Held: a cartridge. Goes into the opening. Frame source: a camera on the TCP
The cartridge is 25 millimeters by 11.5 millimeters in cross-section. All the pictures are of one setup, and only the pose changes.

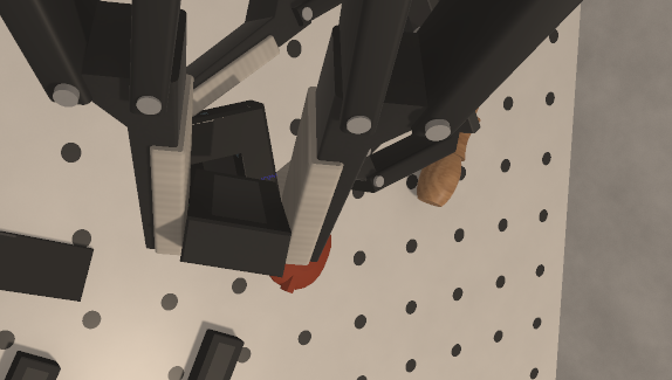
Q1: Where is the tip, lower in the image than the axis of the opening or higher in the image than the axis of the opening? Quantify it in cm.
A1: 0.11 cm higher
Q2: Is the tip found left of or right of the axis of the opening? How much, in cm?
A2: 0.68 cm right
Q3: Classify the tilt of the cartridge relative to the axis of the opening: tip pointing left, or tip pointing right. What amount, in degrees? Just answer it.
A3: 10° right
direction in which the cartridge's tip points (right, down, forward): [-0.03, -0.30, 0.95]

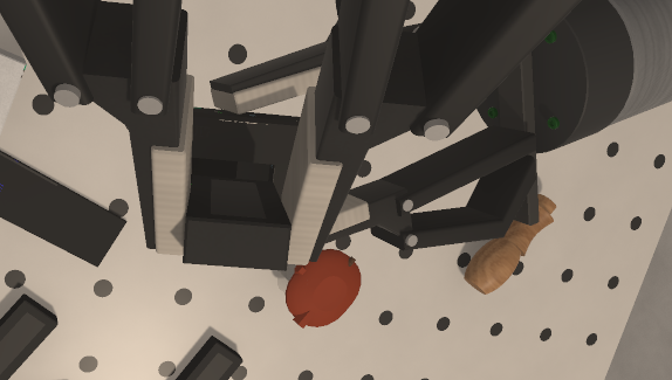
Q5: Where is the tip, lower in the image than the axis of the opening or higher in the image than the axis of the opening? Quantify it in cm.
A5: 0.15 cm lower
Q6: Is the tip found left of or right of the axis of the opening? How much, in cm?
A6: 0.14 cm right
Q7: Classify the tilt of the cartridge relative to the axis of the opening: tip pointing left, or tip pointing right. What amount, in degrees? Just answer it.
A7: 1° left
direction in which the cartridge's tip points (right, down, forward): [-0.05, -0.27, 0.96]

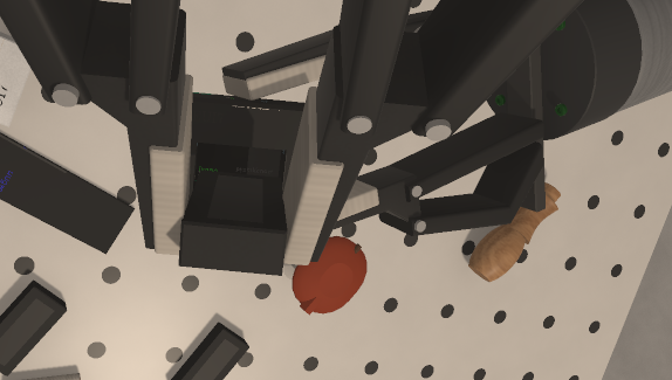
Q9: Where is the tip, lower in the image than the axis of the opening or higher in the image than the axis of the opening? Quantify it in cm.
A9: 0.39 cm lower
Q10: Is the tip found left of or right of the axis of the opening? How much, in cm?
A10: 0.04 cm left
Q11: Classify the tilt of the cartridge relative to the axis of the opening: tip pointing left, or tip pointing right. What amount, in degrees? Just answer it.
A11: 3° right
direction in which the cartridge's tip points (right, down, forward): [0.02, -0.32, 0.95]

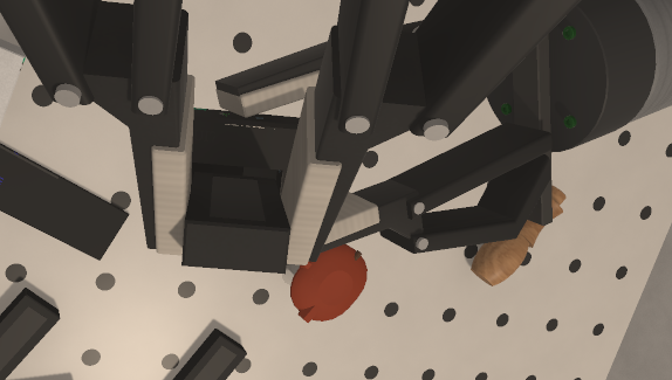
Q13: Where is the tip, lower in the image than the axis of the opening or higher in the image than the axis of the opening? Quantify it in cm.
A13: 0.00 cm
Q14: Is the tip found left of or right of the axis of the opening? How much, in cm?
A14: 0.00 cm
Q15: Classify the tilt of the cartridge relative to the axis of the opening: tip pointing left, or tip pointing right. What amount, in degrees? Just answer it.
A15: 0°
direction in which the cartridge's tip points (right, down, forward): [-0.03, -0.30, 0.95]
